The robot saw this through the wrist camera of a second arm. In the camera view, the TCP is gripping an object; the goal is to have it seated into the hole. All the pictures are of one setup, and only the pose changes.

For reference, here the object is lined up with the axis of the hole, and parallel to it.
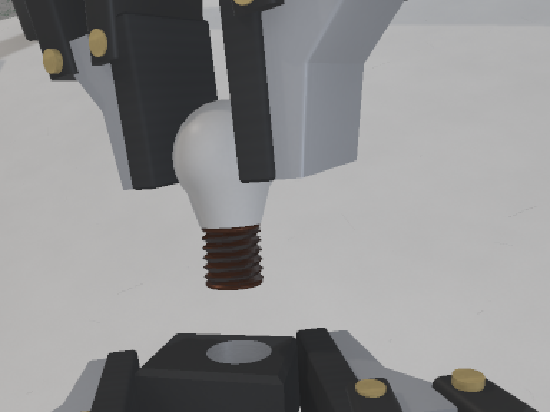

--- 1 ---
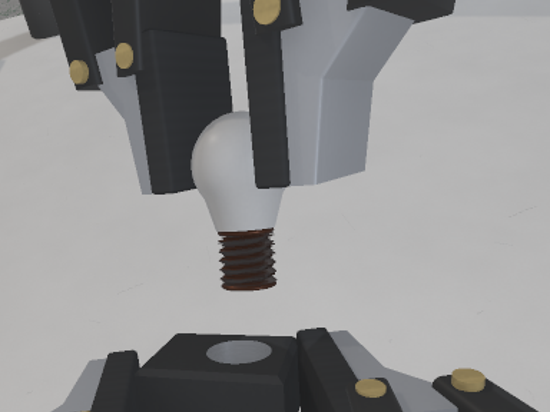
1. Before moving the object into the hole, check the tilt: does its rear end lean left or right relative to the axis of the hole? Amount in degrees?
0 degrees

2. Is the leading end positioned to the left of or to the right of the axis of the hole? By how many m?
Right, 0.0029 m

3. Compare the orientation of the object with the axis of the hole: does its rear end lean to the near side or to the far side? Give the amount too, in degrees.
Far side, 3 degrees

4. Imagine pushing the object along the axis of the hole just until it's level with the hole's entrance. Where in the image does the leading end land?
(252, 343)

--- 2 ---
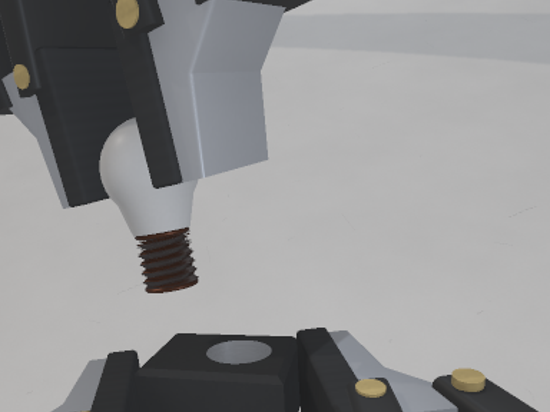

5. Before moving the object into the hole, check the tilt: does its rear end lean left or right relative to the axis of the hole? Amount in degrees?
Left, 5 degrees

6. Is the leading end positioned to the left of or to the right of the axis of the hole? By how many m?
Left, 0.0128 m

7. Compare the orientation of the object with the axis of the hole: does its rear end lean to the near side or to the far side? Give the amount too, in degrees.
Far side, 3 degrees

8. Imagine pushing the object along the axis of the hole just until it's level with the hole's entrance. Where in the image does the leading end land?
(178, 348)

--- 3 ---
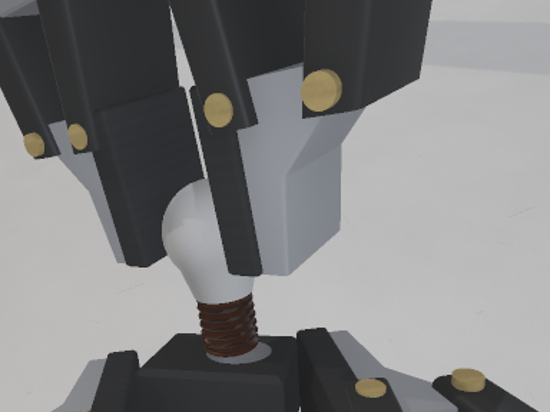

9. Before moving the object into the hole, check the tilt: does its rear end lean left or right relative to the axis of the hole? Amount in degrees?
Left, 5 degrees

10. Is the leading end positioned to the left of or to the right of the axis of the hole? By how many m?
Left, 0.0014 m

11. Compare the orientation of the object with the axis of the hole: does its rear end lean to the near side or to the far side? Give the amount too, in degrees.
Near side, 6 degrees

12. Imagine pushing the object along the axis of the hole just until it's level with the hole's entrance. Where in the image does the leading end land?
(232, 348)

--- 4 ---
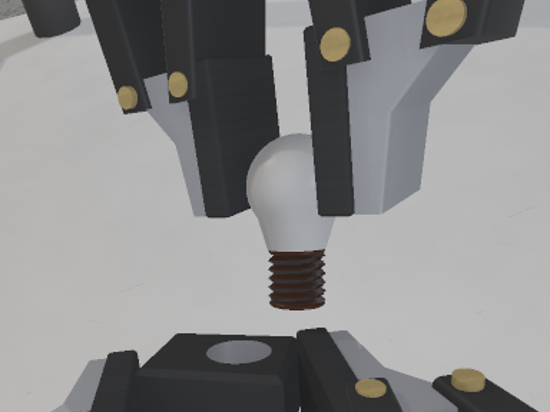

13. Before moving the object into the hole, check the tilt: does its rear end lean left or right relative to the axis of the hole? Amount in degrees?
Right, 2 degrees

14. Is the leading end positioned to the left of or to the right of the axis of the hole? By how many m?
Right, 0.0126 m

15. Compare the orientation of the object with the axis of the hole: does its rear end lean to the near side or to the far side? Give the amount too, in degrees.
Far side, 3 degrees

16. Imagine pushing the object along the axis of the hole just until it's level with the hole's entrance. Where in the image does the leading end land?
(298, 338)
